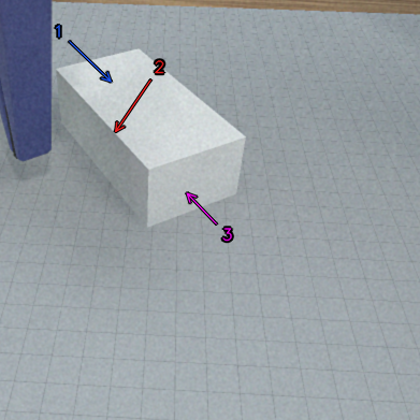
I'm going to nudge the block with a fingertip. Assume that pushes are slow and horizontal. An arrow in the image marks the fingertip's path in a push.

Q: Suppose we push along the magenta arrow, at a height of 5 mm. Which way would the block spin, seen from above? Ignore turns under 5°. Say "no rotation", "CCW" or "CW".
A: no rotation
